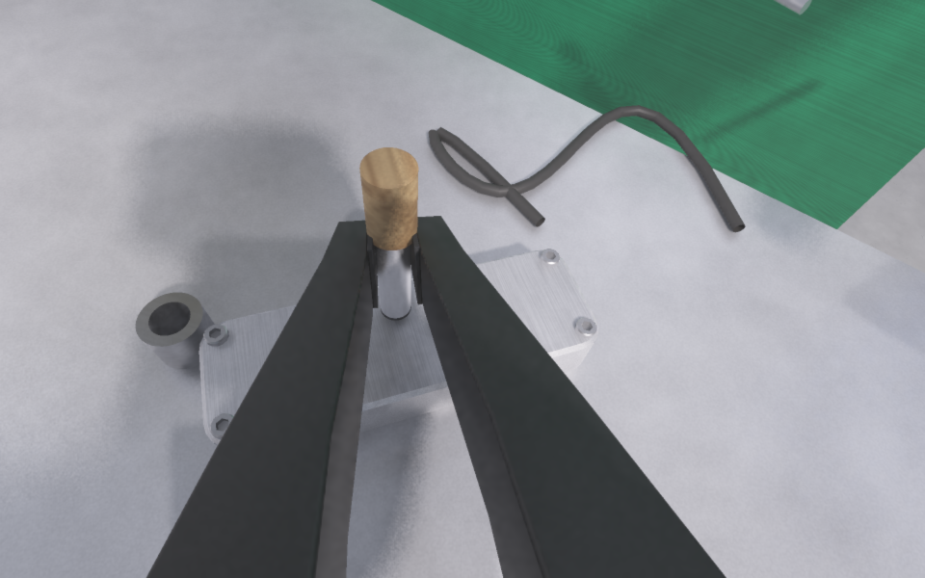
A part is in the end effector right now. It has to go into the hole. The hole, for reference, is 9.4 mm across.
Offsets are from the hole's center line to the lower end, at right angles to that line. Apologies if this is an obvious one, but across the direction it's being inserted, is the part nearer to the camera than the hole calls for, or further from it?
nearer
